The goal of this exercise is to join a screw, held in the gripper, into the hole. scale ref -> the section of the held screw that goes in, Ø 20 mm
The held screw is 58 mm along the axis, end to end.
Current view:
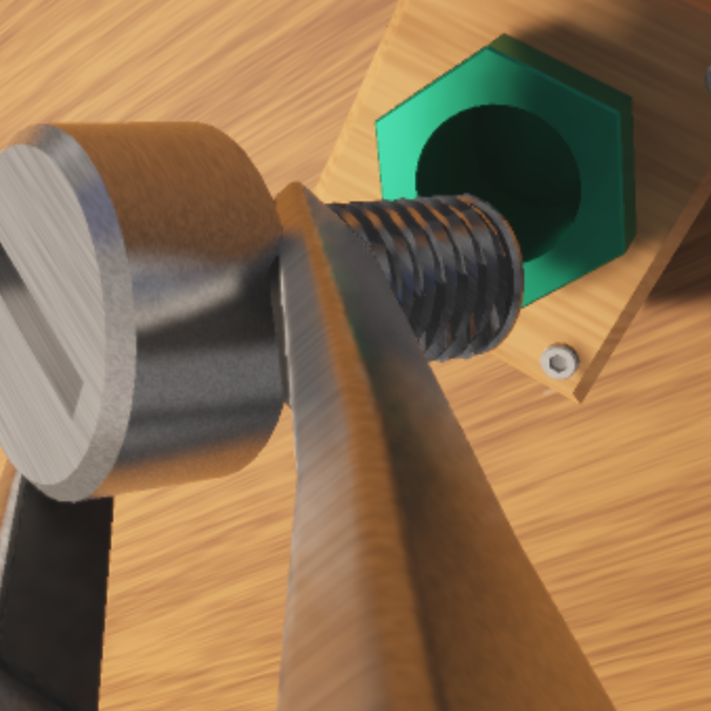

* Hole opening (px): [495, 186]
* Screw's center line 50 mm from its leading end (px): [102, 308]
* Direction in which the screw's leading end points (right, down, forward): [0.86, -0.08, 0.50]
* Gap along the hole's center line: 15 mm
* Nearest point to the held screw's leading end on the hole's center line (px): [463, 220]

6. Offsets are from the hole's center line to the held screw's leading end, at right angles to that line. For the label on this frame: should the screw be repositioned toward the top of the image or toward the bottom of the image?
Top

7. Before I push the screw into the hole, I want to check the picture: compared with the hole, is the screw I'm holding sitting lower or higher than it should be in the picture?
lower

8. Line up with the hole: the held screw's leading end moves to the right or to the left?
Left

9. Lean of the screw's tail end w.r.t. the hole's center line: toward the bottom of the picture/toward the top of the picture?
Up

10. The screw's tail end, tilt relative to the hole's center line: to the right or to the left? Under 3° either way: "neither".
Left

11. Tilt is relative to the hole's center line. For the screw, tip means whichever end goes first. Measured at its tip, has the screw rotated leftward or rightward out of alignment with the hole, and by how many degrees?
Rightward, 33.7°
